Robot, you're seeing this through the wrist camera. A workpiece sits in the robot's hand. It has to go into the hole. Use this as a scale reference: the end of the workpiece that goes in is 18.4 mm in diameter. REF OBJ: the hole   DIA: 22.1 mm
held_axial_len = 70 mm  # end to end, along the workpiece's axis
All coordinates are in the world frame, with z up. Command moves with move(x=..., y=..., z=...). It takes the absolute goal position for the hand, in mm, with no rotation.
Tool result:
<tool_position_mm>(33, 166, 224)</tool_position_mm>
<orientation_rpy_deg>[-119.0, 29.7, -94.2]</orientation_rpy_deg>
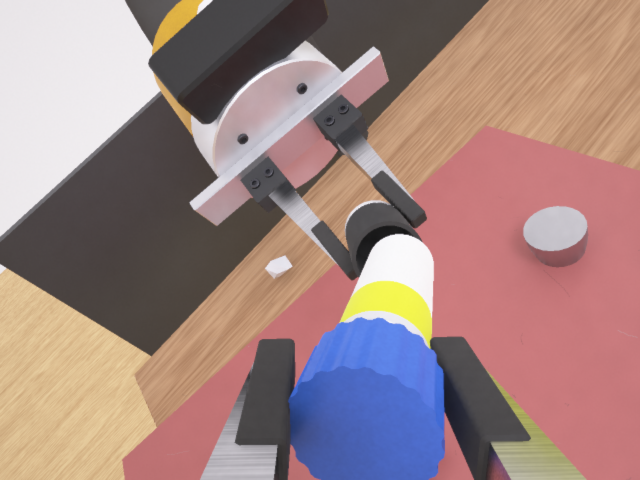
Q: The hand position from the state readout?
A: (33, 166, 224)

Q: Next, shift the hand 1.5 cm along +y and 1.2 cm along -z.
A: move(x=33, y=181, z=212)
